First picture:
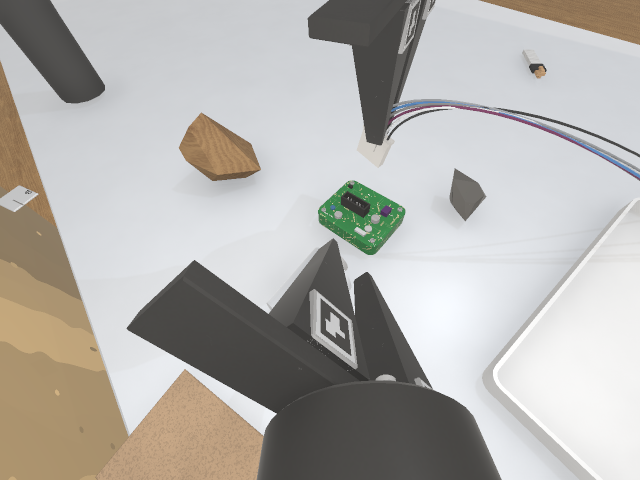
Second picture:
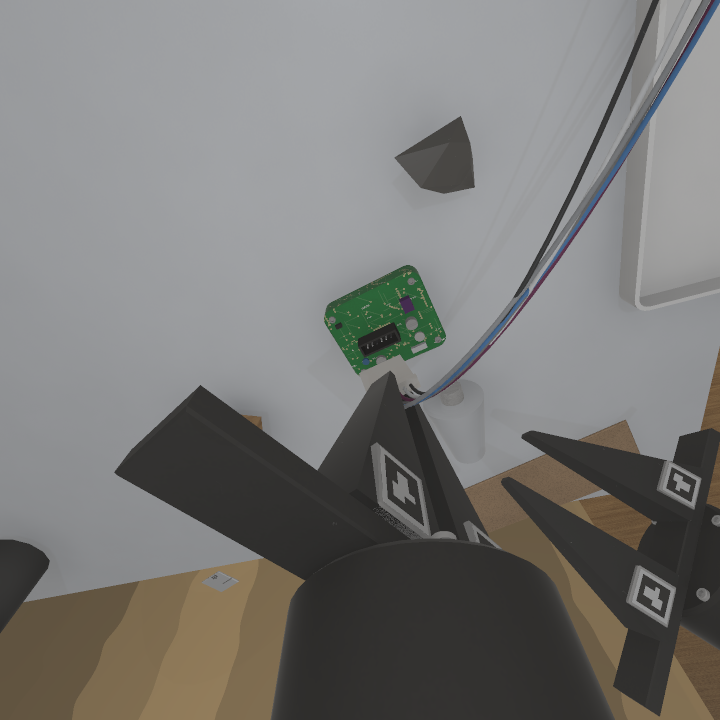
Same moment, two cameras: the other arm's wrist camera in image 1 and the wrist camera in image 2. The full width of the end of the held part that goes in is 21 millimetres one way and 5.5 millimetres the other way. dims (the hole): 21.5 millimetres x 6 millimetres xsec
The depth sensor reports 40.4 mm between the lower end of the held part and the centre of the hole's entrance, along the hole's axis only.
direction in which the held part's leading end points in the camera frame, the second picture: [-0.18, -0.42, 0.89]
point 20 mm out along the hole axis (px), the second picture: (381, 361)
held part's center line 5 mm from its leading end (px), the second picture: (383, 373)
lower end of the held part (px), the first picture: (369, 157)
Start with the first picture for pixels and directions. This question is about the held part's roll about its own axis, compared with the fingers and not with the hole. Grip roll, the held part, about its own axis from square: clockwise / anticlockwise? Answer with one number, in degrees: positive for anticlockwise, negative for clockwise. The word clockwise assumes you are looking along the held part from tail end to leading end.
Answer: -20
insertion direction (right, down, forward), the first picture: [0.04, 0.56, 0.83]
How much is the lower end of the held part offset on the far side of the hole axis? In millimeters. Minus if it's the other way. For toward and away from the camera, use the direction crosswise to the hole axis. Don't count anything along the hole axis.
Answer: 5.6
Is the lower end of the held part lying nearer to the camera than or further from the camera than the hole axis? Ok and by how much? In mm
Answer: further, 5.6 mm
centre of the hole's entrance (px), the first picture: (355, 200)
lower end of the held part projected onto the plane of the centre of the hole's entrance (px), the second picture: (377, 330)
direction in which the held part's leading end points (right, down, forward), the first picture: [-0.12, 0.44, 0.89]
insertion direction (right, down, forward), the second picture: [0.00, -0.51, 0.86]
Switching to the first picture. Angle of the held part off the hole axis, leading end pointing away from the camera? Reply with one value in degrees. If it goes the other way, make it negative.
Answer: 6
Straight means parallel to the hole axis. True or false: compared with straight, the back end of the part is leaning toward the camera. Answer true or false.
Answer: true
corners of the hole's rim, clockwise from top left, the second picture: (360, 347), (394, 332), (398, 340), (365, 355)
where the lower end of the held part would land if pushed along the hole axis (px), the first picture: (364, 196)
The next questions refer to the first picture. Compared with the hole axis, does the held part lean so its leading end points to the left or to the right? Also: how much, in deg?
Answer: left, 10°
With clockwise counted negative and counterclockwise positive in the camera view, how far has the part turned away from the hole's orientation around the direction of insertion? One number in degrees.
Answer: -5°
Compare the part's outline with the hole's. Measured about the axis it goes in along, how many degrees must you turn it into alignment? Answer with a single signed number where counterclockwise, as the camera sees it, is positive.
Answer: +5 degrees
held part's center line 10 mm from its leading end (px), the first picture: (373, 147)
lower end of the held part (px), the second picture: (381, 368)
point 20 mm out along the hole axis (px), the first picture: (357, 182)
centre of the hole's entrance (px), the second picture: (379, 343)
